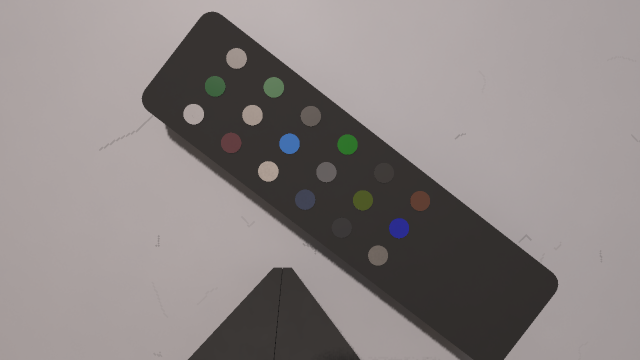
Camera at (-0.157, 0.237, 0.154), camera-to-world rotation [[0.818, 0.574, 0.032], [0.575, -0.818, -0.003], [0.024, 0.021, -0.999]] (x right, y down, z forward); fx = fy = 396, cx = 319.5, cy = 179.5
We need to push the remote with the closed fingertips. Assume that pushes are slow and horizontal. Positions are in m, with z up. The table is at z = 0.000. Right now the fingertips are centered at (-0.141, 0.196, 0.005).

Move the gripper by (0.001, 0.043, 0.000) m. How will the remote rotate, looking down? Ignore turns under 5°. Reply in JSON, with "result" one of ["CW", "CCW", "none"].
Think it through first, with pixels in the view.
The push goes from (283, 283) to (349, 191).
In the view, it goes mostly up.
The center of mass is at (351, 192).
The push's line passes through the center of mass.
Pushing up, through the center of mass, slides it with almost no turn.
Answer: {"result": "none"}

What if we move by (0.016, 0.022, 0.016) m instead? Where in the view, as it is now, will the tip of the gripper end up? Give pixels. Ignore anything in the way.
(357, 269)
